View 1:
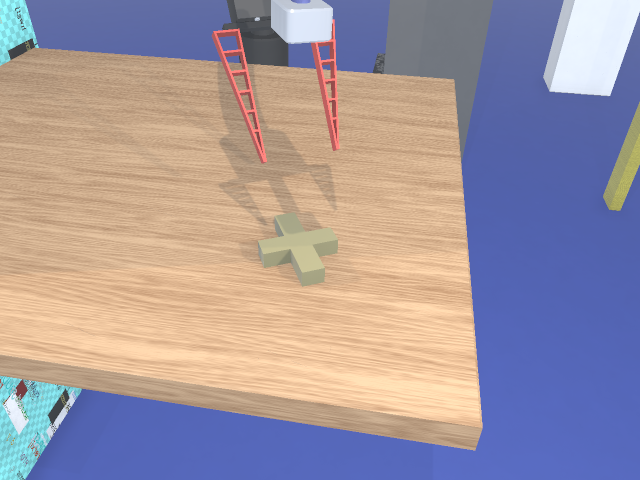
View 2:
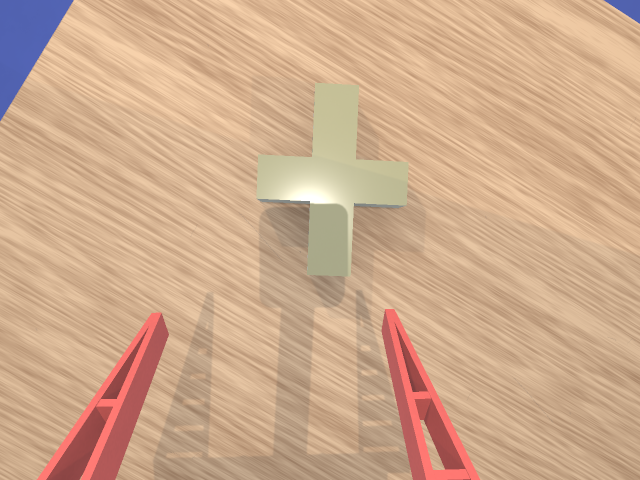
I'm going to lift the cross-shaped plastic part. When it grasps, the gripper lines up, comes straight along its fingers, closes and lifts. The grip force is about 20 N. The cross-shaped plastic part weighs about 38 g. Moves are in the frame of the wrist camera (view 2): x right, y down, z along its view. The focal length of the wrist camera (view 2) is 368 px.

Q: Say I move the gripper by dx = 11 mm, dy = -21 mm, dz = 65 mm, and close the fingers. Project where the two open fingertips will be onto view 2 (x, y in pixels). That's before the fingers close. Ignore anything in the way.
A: [244, 250] and [382, 248]

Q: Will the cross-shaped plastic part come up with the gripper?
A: Yes

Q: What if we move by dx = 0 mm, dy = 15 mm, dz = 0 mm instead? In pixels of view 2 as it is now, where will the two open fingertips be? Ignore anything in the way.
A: [165, 373] and [383, 369]

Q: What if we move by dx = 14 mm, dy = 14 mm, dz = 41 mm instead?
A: [240, 335] and [400, 332]

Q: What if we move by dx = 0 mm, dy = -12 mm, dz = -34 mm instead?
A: [98, 305] and [409, 300]

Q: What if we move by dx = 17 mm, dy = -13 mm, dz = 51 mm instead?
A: [251, 267] and [400, 265]
